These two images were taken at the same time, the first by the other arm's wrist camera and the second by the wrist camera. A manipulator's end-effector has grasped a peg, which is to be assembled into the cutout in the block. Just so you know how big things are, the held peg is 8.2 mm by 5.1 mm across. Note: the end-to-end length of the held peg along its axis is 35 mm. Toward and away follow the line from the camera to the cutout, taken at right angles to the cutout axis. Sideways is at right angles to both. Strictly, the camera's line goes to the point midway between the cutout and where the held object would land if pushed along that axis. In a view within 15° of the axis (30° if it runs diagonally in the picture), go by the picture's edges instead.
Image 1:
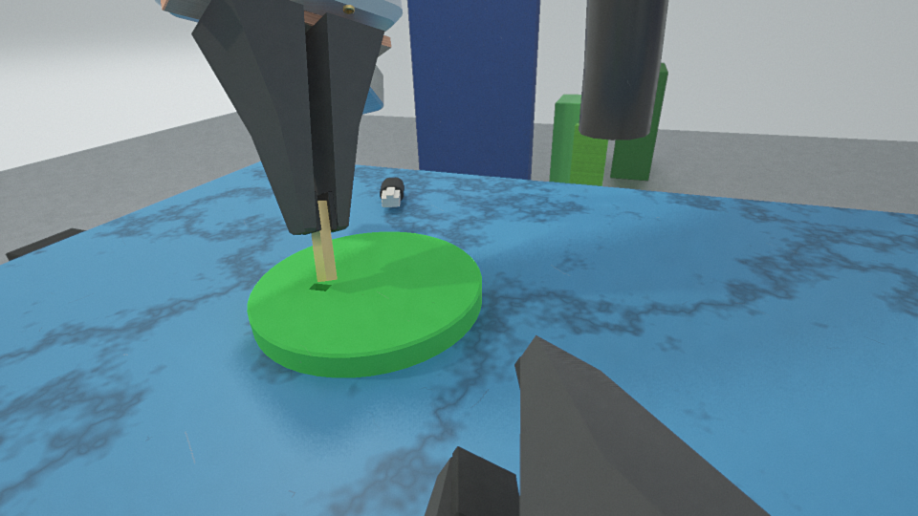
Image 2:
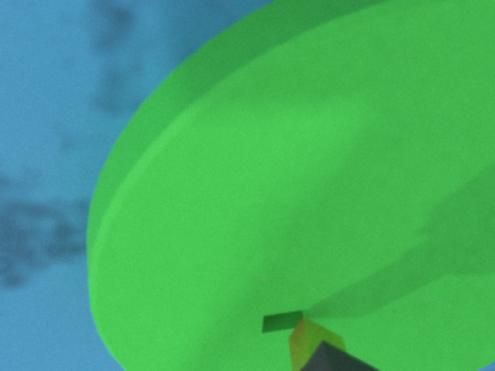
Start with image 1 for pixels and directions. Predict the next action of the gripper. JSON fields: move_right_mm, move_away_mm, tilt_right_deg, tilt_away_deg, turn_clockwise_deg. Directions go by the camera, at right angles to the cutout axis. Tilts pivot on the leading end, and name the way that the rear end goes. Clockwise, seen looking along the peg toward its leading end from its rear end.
{"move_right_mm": -3.5, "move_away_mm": 2.7, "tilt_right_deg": -4, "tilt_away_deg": -29, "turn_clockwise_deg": -30}
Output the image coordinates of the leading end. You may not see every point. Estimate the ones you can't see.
[327, 280]
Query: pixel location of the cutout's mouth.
[320, 287]
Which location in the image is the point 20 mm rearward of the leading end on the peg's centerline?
[321, 235]
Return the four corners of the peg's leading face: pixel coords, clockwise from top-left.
[317, 281], [328, 280], [337, 279], [326, 280]
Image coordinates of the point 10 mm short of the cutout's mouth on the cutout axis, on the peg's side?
[316, 267]
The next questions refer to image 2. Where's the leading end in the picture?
[315, 337]
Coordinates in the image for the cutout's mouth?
[285, 321]
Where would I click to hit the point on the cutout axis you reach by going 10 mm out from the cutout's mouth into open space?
[300, 370]
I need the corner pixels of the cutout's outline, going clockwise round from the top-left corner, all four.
[263, 315], [310, 308], [306, 326], [261, 333]
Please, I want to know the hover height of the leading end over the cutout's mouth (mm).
4.1 mm
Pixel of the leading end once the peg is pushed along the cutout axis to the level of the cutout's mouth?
[308, 318]
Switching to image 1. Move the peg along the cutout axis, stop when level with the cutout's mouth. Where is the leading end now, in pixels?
[328, 288]
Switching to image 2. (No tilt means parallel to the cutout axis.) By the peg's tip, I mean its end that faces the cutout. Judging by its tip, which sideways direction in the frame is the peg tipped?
Right
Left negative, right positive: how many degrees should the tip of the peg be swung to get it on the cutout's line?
-5°
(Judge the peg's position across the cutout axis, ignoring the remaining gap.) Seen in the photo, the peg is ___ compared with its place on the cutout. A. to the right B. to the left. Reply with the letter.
A
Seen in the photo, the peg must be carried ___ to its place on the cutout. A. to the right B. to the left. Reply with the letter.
B
